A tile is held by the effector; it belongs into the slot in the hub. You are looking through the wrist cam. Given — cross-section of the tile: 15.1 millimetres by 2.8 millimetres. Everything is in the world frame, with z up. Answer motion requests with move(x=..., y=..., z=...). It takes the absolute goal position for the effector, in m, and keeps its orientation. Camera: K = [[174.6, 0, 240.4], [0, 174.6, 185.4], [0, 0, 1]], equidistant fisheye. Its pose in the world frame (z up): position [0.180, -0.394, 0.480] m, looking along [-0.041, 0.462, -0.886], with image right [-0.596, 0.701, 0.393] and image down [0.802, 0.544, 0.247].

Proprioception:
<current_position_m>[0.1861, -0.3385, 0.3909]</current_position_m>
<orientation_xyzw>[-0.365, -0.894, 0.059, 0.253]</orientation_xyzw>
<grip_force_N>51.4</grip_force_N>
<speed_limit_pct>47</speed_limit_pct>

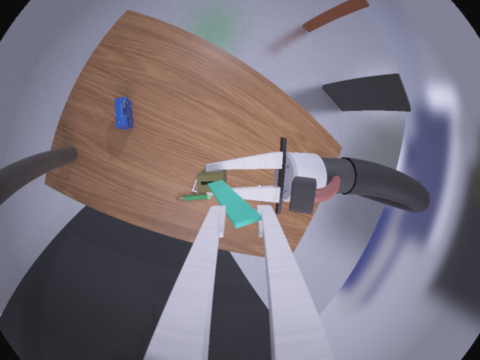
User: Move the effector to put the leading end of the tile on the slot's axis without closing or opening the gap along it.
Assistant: move(x=0.2013, y=-0.3425, z=0.3849)
